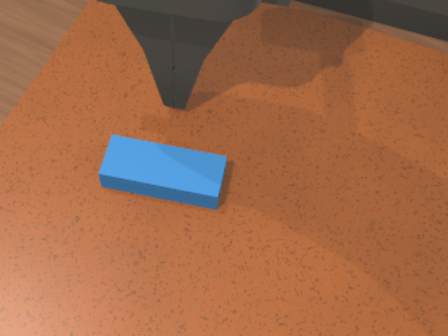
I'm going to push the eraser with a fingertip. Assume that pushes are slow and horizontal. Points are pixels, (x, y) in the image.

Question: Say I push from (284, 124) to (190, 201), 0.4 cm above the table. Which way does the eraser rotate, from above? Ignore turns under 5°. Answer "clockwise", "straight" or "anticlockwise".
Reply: clockwise

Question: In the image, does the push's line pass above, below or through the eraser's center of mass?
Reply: Below it

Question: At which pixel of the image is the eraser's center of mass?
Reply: (163, 171)

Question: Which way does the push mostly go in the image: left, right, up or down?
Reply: left
